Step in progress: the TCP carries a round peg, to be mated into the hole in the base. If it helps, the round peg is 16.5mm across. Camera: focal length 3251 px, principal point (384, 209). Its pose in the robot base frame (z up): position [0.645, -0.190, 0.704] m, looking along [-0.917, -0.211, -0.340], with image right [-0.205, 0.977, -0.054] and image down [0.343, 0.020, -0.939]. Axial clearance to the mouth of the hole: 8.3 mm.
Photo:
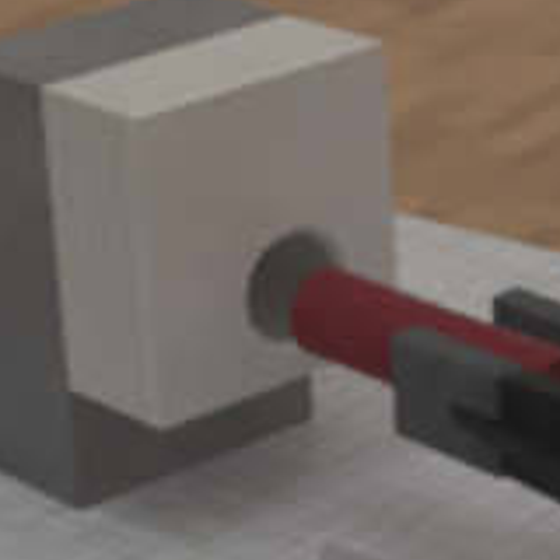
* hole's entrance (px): (296, 289)
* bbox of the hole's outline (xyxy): [251, 234, 339, 345]
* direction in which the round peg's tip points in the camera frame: [-0.66, -0.22, 0.72]
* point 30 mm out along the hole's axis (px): (405, 330)
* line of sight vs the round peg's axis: 44°
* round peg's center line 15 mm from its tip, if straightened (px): (378, 331)
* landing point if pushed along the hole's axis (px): (295, 299)
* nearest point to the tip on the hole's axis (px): (325, 300)
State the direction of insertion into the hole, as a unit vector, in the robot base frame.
[-0.60, -0.80, 0.00]
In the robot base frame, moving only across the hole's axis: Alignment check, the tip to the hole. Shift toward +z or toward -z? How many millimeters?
+z, 2 mm
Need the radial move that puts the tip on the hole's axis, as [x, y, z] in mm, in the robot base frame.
[-0.3, 0.2, 1.8]
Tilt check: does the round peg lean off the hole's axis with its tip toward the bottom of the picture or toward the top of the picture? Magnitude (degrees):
0°
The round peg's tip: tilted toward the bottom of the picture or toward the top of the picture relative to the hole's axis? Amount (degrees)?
0°
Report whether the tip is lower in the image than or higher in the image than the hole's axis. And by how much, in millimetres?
lower, 2 mm
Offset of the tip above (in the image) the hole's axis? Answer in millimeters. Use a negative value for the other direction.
-2
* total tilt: 0°
